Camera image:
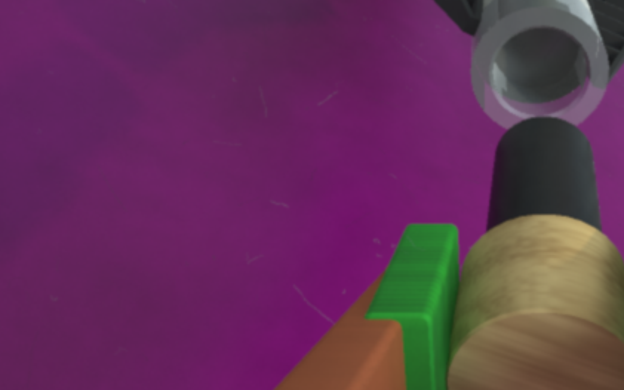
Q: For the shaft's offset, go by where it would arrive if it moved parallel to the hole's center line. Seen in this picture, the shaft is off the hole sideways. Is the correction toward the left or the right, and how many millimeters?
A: Toward the right, 3 mm
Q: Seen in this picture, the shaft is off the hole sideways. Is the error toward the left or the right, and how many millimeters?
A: Toward the left, 3 mm
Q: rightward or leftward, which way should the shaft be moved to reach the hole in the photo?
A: rightward
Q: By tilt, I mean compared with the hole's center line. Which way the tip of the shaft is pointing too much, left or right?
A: It points too much to the right.
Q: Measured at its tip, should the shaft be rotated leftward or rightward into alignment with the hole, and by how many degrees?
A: Leftward, 3.9°
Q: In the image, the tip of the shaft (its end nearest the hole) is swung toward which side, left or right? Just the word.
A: right
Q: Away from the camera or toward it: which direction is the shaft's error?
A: Away from the camera.
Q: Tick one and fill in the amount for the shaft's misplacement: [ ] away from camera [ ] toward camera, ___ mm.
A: Away from camera, 13 mm
